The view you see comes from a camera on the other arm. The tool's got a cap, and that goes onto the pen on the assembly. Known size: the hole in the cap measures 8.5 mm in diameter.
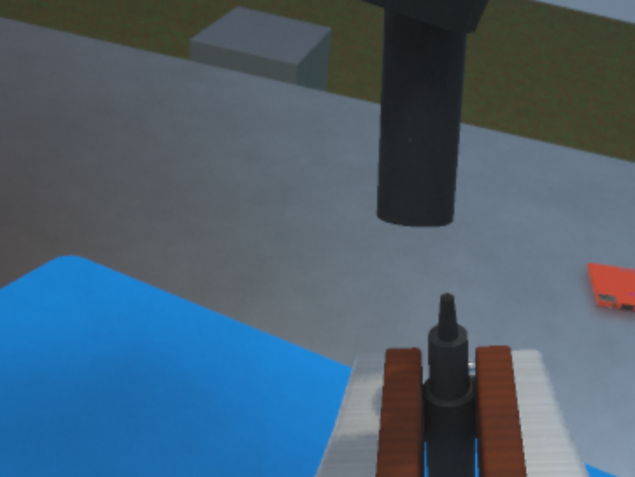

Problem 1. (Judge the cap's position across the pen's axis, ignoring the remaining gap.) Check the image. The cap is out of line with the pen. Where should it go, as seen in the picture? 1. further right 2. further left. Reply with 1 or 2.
1
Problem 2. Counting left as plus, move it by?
-4.6 mm
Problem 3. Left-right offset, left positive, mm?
4.6 mm
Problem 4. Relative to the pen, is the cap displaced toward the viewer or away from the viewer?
Away from the viewer
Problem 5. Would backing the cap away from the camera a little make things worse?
Yes
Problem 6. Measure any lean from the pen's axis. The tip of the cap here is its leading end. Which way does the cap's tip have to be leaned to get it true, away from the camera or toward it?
Away
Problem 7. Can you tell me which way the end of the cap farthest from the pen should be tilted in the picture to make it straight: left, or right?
Left
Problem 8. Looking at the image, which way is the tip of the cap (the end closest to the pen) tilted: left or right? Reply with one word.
left
